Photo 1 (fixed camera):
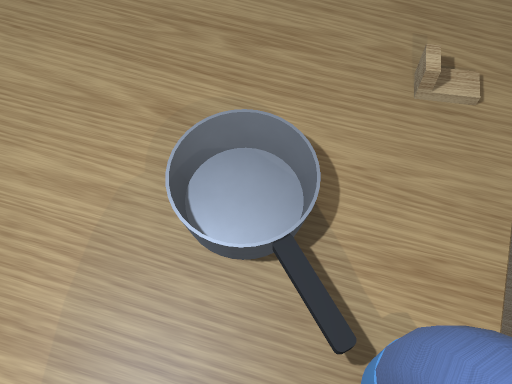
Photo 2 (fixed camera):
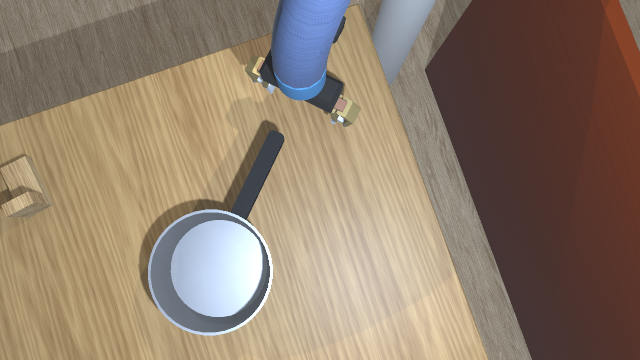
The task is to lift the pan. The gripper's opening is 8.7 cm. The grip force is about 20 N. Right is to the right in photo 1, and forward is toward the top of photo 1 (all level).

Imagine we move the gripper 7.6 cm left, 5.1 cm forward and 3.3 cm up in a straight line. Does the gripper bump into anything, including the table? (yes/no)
no
